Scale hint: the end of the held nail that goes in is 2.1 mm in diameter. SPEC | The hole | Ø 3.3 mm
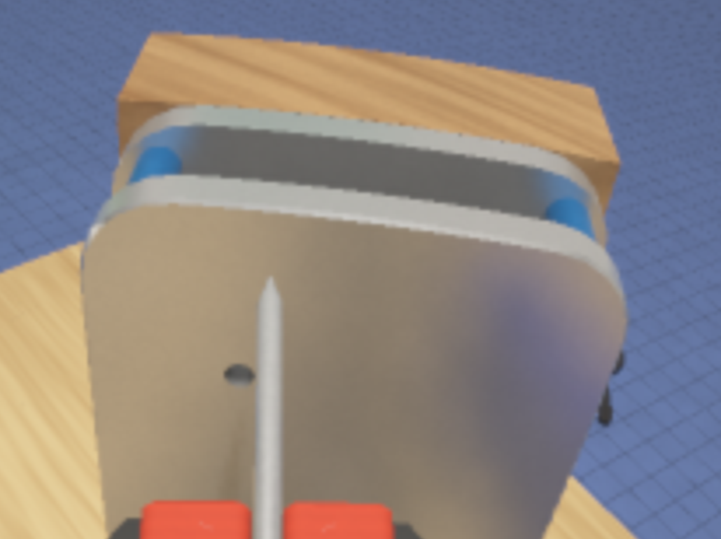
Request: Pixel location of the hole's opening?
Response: (239, 375)
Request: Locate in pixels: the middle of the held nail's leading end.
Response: (270, 278)
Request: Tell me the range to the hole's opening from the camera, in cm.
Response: 10.9 cm
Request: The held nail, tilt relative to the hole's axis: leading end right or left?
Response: left
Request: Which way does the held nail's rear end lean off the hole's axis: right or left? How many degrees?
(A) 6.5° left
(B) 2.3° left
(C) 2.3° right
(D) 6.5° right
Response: D
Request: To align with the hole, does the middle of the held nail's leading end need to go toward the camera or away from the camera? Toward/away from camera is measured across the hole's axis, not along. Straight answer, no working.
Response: away
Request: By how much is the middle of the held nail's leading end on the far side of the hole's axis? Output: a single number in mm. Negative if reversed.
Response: -18.5
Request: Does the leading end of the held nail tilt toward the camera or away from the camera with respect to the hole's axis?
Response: toward
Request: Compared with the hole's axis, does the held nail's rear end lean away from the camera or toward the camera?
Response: away
